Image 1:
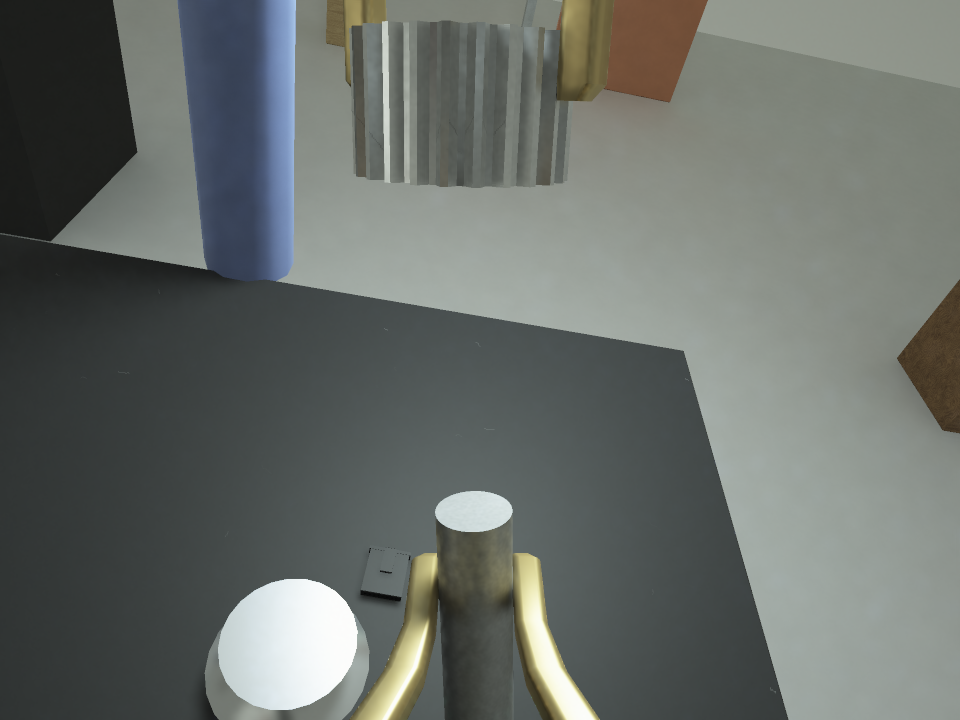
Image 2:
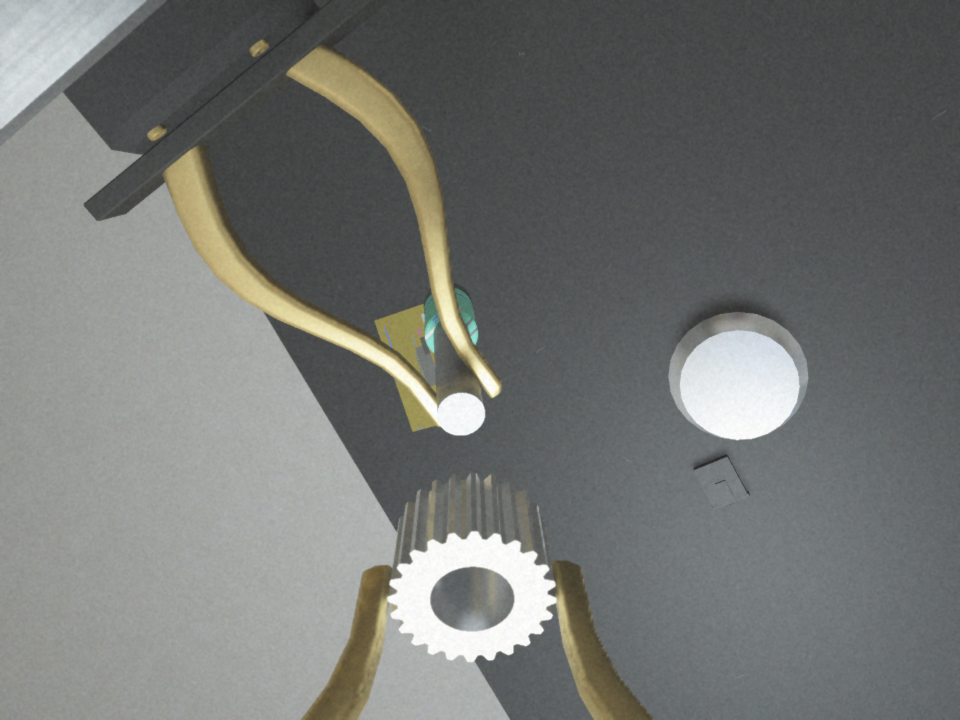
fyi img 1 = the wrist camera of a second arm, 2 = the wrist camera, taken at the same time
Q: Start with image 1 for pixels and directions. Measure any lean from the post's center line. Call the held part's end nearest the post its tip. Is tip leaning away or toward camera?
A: away
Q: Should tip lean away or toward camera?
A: toward
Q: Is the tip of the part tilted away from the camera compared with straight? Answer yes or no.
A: yes
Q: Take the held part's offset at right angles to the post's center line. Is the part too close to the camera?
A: Yes.
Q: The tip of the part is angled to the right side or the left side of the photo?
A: It is angled to the left side.
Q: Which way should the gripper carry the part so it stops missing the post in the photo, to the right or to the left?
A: It should carry it to the right.
